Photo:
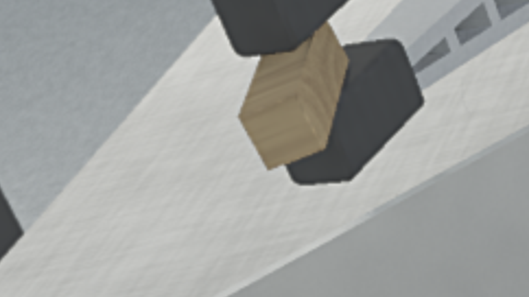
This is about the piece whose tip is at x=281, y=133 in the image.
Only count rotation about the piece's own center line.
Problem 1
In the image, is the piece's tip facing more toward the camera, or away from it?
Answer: toward
